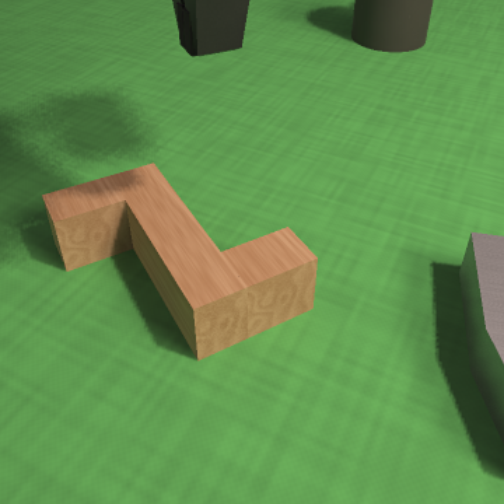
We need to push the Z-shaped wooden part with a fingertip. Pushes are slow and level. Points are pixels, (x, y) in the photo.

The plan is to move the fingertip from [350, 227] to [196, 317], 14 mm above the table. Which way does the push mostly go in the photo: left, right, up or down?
left

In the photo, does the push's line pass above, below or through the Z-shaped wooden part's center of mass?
Below it

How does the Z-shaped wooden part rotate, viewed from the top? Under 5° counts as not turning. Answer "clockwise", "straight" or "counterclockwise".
clockwise
